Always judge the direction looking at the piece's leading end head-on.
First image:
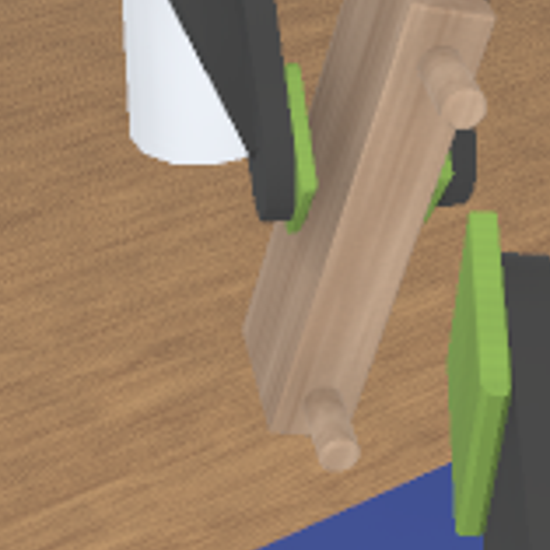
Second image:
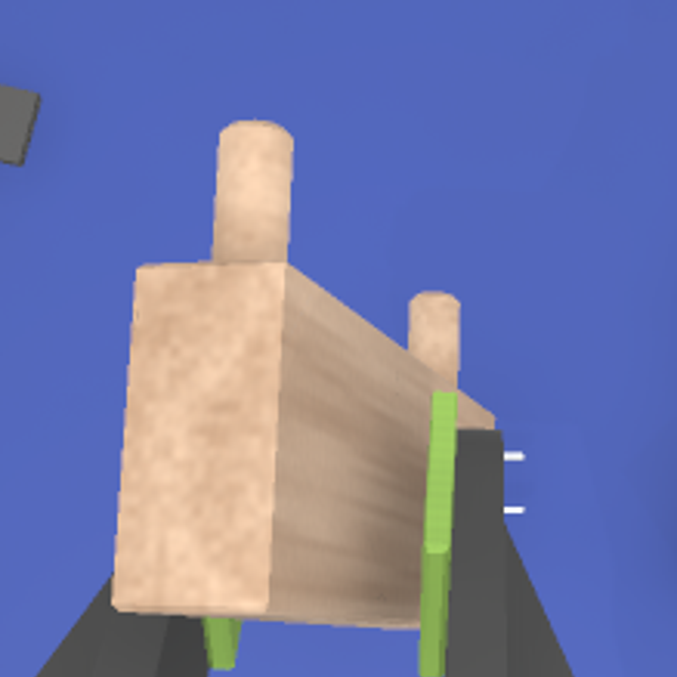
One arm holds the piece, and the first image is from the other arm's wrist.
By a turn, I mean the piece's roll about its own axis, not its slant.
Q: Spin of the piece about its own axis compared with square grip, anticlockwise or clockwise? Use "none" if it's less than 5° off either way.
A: clockwise
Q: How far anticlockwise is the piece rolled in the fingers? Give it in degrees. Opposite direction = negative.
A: -14.6
